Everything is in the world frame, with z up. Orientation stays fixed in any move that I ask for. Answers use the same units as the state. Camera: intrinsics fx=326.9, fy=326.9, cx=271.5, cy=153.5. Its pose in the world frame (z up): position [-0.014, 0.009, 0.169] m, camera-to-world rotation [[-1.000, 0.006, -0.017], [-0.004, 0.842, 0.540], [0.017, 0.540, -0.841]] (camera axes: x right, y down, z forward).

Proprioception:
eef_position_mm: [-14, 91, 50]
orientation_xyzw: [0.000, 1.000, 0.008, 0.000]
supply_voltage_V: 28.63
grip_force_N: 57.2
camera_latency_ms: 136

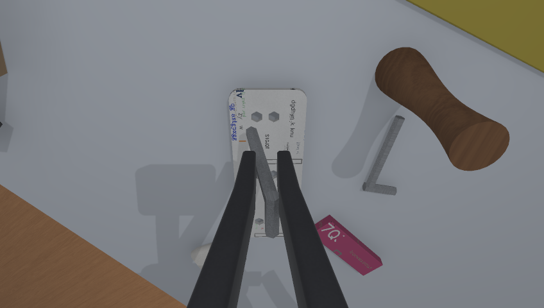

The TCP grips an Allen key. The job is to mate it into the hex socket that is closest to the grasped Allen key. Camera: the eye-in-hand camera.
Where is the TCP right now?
[-14, 91, 50]
